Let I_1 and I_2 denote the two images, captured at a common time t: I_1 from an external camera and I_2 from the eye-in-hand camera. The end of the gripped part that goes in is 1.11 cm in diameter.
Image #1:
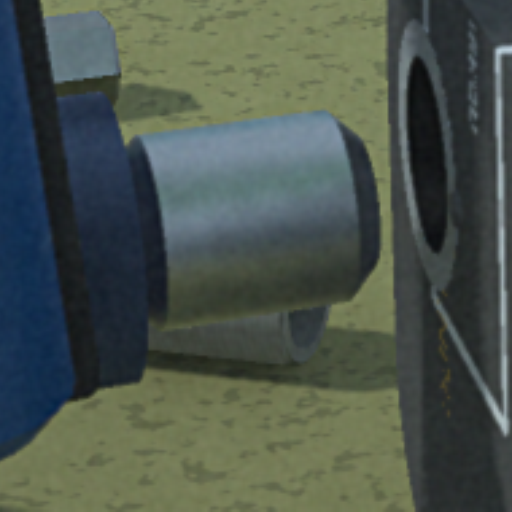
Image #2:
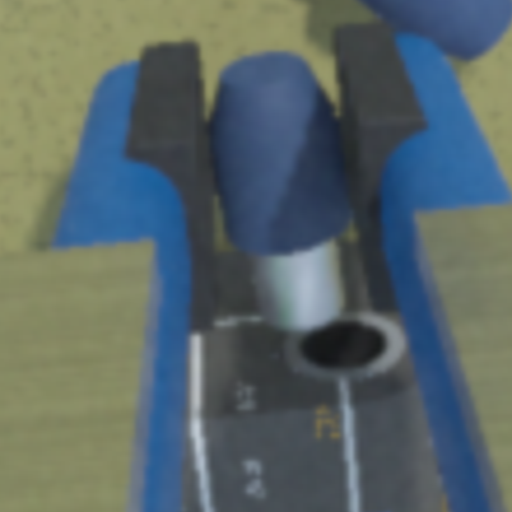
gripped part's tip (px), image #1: (364, 201)
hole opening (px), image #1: (427, 154)
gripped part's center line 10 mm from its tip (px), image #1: (189, 227)
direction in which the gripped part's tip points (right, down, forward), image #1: [0.92, -0.11, 0.39]
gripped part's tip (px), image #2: (304, 316)
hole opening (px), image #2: (343, 345)
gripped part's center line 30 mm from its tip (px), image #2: (269, 108)
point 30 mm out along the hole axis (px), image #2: (326, 139)
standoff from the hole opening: 4.7 mm
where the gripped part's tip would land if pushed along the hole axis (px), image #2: (307, 347)
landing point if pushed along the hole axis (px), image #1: (444, 192)

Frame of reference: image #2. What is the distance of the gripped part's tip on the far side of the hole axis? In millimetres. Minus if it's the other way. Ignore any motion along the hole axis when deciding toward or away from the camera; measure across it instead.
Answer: 0.4

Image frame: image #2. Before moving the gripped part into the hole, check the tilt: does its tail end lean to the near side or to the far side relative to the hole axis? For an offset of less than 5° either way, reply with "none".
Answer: none

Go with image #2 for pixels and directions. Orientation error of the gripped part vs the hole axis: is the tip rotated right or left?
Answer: right

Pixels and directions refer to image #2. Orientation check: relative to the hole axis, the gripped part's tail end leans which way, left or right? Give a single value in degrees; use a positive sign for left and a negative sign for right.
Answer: 3
